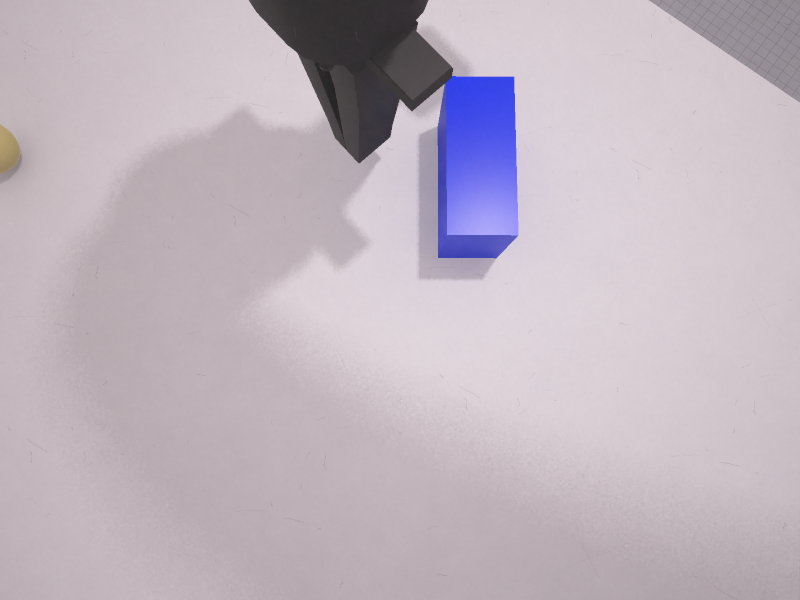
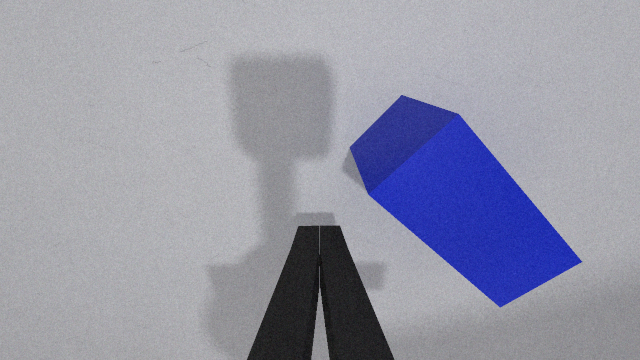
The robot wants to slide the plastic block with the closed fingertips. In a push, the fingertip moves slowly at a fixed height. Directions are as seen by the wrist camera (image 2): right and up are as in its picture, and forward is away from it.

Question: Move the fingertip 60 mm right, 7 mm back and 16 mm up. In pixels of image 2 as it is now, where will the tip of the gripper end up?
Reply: [447, 214]

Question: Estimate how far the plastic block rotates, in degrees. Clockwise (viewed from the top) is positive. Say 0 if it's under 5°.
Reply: -30
